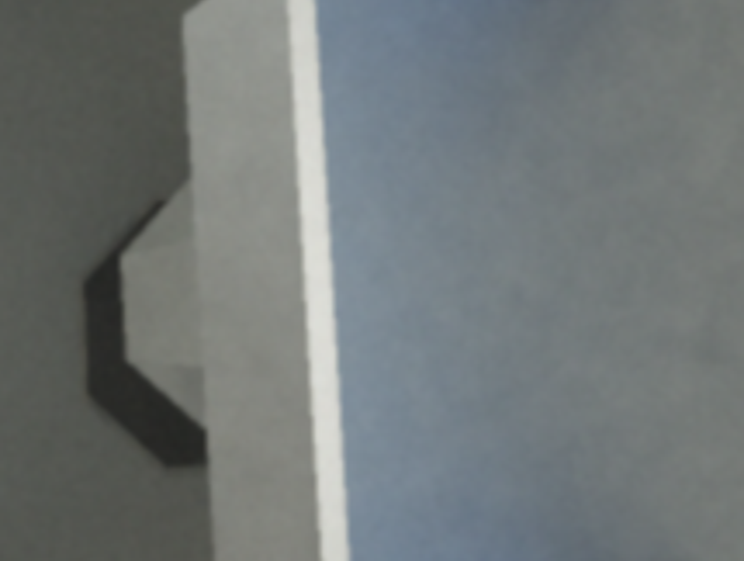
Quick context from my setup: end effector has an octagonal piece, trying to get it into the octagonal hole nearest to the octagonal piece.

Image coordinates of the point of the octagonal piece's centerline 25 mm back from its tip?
(319,295)

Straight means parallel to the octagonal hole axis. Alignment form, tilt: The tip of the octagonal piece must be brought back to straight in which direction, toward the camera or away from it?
The tip must be brought back 4° toward the camera.

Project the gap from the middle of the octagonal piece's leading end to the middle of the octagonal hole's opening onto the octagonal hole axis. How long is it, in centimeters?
1.07 cm

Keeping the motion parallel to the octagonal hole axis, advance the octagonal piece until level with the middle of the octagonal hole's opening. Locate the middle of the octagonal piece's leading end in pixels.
(210,300)

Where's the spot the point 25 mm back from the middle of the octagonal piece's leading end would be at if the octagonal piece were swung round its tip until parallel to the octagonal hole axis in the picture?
(338,301)

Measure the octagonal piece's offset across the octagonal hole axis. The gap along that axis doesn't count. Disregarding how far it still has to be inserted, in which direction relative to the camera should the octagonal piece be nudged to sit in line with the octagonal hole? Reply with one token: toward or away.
away

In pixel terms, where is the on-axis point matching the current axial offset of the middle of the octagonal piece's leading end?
(250,334)

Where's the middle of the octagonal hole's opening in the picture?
(217,332)

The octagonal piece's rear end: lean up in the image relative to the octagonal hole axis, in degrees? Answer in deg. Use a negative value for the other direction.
1

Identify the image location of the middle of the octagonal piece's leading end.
(243,300)

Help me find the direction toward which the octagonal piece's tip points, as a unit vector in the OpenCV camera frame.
[-0.30, 0.04, 0.95]

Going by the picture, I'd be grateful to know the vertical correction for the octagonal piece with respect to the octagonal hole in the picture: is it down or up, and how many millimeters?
Down, 3.3 mm

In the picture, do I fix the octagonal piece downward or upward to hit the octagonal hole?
Fix it downward in the picture.
